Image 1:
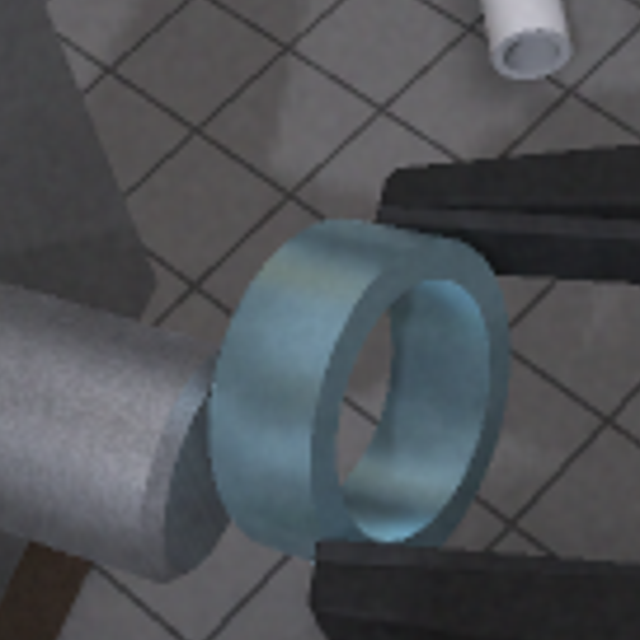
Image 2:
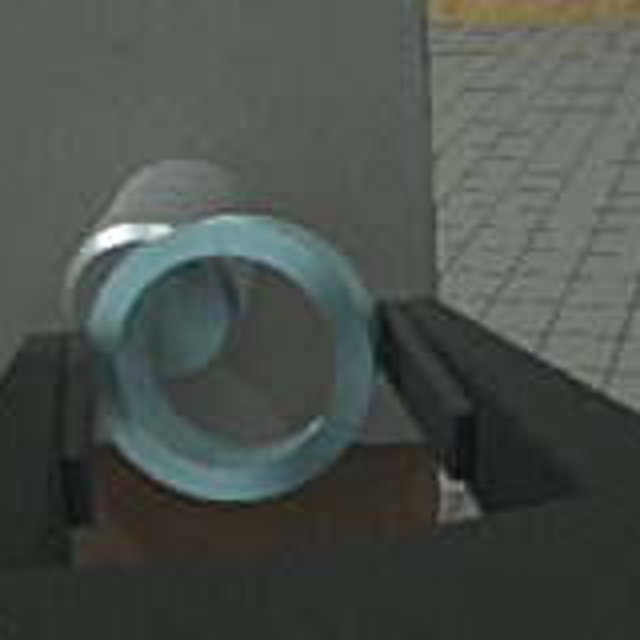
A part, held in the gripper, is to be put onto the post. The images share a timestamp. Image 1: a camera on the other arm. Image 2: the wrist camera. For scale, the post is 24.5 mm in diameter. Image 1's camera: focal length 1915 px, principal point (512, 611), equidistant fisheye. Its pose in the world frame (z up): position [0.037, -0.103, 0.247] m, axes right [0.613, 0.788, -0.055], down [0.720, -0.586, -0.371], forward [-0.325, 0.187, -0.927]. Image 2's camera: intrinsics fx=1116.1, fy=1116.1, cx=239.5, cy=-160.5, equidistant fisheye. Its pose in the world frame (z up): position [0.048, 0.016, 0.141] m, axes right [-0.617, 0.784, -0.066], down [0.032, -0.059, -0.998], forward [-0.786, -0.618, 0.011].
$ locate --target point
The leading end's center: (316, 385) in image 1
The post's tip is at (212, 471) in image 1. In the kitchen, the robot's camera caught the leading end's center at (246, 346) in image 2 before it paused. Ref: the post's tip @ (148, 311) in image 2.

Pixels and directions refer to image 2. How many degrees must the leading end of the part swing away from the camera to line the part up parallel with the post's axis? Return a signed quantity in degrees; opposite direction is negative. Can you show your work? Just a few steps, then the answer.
Leading end at (246, 346)
10 mm back along its center line: (228, 360)
If it were straight, that would be at (237, 381)
The difference has a component of 15.9 px toward the camera
At about 7.2 px/mm, that's 15.9 / 7.2 = 2.2 mm
Its rear end leans asin(2.2 / 10) = 13° that way, so its leading end points away from the camera
So: -13
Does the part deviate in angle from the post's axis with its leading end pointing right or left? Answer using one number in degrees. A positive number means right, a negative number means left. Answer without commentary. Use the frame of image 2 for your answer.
11
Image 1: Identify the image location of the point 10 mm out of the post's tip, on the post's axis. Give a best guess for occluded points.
(305, 500)
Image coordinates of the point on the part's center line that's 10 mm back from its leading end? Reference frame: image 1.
(397, 405)
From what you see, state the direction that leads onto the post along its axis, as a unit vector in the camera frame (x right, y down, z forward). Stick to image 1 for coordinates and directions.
[-0.94, -0.30, 0.18]
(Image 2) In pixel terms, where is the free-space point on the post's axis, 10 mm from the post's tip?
(133, 343)
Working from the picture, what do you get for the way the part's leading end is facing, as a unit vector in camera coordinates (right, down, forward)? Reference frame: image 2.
[0.21, 0.27, 0.94]
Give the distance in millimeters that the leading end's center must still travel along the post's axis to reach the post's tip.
5.1 mm
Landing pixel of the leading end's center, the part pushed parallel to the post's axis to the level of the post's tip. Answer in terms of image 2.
(250, 330)
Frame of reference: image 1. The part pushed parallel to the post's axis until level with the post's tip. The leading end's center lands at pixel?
(271, 371)
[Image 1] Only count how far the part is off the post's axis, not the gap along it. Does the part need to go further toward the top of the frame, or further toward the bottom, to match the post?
Further toward the bottom
